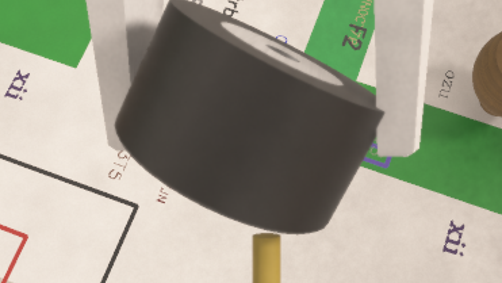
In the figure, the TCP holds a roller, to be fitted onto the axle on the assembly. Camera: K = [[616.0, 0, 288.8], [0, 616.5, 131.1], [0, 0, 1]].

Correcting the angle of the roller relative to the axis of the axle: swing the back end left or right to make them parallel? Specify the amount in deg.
26° left
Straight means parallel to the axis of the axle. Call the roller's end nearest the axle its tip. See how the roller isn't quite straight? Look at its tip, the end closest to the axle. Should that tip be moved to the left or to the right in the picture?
Right
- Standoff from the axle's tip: 11 mm
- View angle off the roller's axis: 72°
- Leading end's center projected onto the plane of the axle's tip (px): (224, 237)
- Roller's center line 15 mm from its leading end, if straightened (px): (223, 79)
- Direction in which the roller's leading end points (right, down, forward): [-0.45, 0.87, 0.21]
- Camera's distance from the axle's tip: 10.5 cm
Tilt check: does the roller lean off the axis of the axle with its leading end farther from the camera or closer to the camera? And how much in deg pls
14° farther
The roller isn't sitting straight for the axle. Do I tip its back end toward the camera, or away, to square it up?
Away
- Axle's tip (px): (266, 235)
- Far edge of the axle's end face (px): (265, 232)
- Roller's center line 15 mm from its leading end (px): (264, 90)
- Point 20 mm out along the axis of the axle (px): (266, 116)
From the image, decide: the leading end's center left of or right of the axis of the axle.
Left
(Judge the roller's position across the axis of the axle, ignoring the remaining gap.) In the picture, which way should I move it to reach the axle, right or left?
right
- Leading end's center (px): (224, 170)
